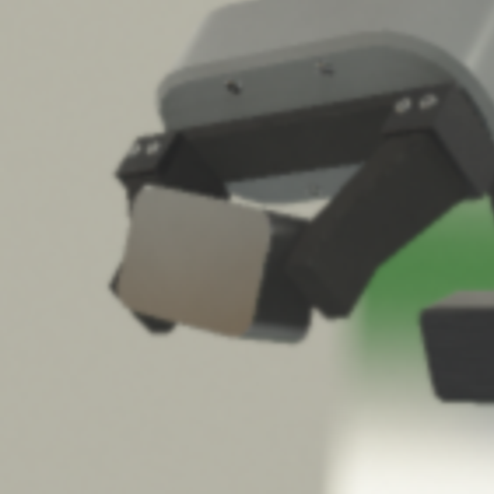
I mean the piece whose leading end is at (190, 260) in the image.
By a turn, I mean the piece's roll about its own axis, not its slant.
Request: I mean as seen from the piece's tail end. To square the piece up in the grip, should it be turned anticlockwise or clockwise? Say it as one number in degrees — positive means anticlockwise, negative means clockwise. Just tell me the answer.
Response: -15

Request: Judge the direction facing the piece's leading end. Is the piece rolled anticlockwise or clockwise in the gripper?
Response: Clockwise

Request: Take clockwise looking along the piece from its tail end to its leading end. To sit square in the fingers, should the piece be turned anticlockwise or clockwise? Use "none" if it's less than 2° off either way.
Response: Clockwise

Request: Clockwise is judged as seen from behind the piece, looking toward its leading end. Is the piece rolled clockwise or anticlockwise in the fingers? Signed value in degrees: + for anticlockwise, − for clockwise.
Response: 15
